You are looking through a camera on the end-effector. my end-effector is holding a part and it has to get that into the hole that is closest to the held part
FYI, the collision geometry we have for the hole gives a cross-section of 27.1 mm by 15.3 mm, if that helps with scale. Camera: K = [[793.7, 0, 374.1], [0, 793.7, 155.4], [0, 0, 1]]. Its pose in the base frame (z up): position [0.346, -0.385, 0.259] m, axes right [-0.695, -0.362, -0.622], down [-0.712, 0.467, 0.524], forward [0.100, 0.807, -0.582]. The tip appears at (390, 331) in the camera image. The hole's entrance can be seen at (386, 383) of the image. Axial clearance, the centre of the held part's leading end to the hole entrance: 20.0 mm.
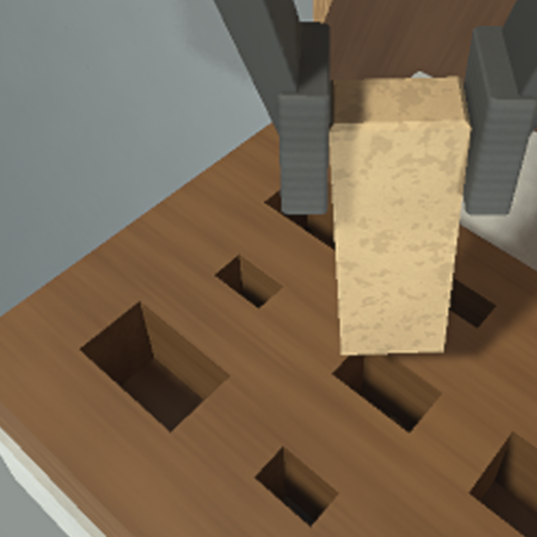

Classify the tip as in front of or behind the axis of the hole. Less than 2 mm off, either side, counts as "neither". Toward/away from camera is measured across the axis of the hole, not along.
behind

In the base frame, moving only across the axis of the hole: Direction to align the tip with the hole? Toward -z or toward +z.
+z

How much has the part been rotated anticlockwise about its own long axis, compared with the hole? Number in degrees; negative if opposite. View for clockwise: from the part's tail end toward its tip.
41

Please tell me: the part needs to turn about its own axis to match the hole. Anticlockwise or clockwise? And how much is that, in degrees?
41 deg clockwise

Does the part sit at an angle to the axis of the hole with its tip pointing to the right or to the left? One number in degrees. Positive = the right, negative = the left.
3

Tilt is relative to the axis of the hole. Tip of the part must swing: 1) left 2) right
1

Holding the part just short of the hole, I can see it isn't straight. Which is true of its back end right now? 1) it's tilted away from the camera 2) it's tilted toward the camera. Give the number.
2

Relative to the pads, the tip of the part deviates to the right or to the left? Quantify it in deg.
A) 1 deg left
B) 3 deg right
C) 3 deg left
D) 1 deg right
B

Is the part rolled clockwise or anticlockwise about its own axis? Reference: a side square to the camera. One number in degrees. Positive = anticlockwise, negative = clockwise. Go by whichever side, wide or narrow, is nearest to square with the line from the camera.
5

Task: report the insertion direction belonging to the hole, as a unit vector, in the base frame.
[-0.40, 0.92, 0.00]

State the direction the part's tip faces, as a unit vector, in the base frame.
[-0.42, 0.91, -0.05]

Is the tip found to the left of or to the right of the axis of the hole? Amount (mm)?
0.6 mm left

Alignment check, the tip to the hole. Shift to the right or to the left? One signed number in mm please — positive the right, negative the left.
0.6

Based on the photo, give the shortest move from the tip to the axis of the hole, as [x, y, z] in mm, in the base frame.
[-2.3, -1.0, 2.9]
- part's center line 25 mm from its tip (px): (392, 275)
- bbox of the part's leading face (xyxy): [344, 309, 438, 353]
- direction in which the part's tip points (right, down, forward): [0.00, 0.69, 0.72]
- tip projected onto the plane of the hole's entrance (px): (386, 371)
